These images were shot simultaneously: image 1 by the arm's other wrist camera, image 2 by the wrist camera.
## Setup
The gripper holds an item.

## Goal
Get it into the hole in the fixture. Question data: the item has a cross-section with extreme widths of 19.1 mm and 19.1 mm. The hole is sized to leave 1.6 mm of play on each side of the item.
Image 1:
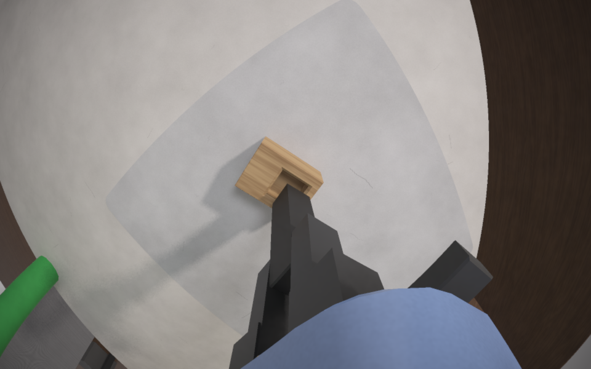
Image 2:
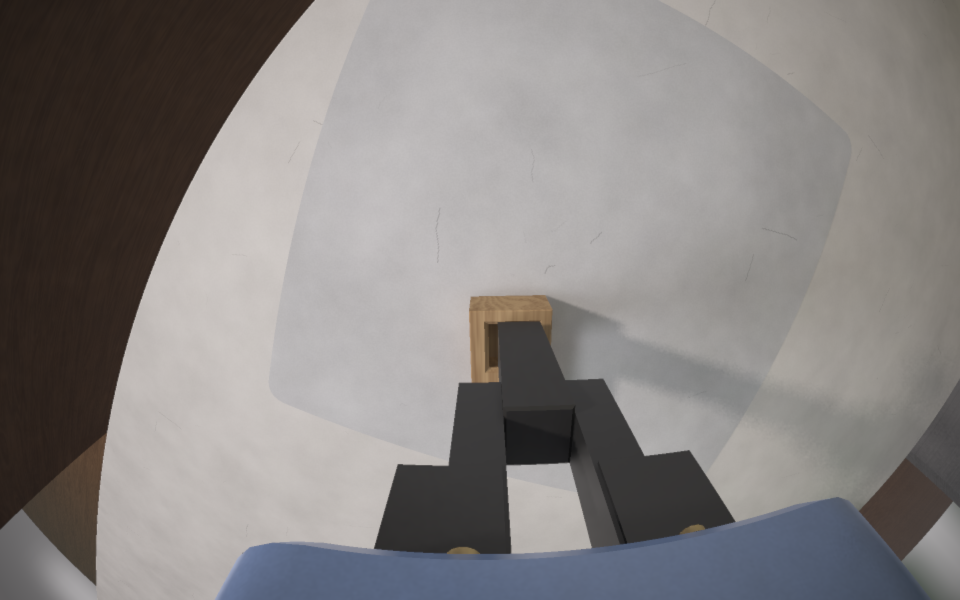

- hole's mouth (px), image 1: x=287, y=191
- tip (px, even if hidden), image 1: x=290, y=199
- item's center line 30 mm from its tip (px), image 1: x=293, y=221
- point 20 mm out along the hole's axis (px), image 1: x=286, y=203
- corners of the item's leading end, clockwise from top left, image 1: x=287, y=184, x=307, y=196, x=294, y=214, x=274, y=203
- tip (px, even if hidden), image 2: x=518, y=341
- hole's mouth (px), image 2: x=512, y=347
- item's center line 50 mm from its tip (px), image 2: x=528, y=388
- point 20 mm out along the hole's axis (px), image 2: x=515, y=366
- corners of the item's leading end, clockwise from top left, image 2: x=499, y=323, x=538, y=322, x=537, y=358, x=499, y=359
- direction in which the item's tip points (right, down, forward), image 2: [0.02, -0.22, 0.97]
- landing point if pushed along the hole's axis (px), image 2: x=518, y=337
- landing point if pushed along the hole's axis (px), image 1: x=290, y=197
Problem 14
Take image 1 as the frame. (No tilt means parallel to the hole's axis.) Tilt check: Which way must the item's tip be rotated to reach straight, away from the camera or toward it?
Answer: The tip must be rotated 1.6° away from the camera.
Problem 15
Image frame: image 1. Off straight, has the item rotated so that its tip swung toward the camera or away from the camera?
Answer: Toward the camera
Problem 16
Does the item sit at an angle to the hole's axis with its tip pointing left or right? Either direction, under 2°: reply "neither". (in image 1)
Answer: left
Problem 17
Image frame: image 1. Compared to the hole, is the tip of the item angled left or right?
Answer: Left.
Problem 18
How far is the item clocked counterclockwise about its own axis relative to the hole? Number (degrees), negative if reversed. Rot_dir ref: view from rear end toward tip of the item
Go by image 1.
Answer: -0.2
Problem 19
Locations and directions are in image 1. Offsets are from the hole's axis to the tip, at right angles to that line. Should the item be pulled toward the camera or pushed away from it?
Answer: pulled
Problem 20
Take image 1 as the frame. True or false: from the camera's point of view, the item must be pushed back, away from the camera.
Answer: False
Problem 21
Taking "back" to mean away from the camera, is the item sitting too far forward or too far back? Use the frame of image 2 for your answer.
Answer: too far forward
